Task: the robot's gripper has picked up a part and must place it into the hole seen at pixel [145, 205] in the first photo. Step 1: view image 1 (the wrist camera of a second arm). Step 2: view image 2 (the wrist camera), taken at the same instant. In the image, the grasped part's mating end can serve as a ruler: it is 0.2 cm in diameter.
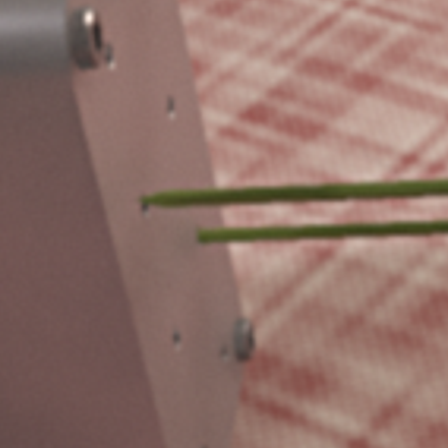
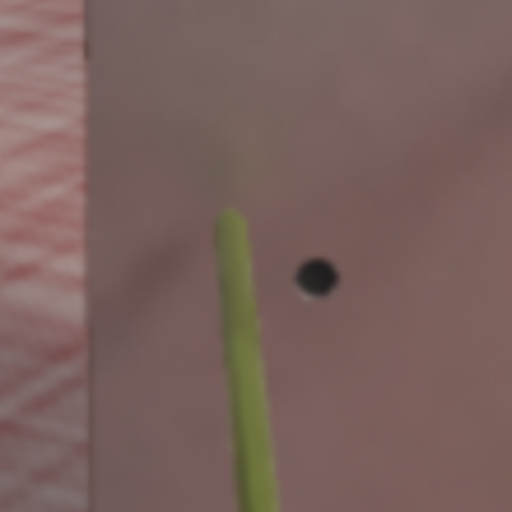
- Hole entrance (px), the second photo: [316, 279]
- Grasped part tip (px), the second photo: [228, 209]
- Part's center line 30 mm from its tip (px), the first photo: [412, 189]
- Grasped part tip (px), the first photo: [137, 200]
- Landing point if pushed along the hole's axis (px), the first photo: [128, 200]
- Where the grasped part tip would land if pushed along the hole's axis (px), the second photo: [227, 204]
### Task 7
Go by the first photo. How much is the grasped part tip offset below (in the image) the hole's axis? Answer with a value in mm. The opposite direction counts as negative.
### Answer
-0.6
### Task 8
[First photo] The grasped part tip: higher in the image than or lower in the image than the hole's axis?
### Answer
Higher
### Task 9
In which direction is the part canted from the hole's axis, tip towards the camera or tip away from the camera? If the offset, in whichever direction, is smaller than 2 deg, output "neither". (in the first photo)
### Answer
neither
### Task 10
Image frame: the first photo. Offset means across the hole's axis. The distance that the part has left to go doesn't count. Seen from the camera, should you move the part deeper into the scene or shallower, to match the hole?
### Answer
Deeper
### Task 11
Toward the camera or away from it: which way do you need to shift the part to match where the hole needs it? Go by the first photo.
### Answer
Away
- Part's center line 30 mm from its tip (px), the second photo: [248, 414]
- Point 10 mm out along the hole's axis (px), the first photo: [232, 202]
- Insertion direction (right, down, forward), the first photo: [-1.00, 0.03, 0.07]
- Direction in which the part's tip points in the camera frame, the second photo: [0.00, -0.47, 0.88]
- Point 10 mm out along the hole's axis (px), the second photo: [325, 341]
